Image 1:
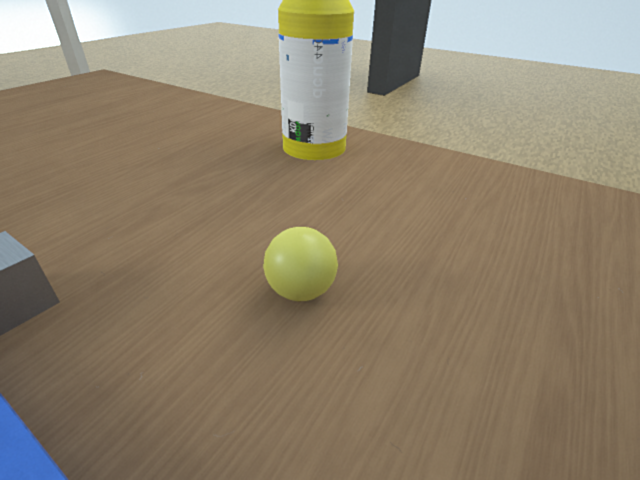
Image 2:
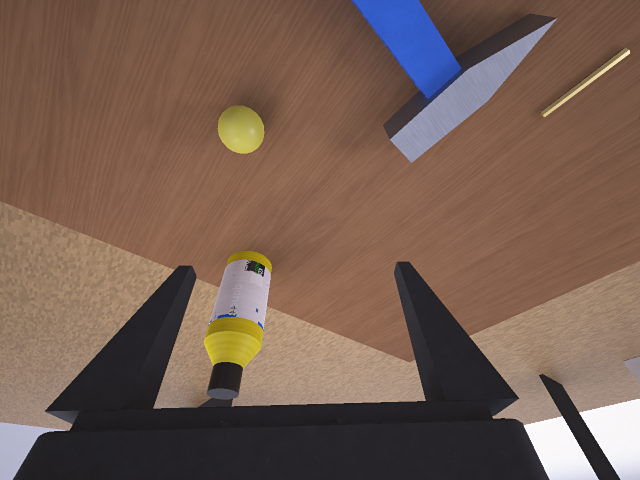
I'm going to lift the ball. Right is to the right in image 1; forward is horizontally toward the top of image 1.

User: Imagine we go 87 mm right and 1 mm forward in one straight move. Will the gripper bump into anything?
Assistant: No.
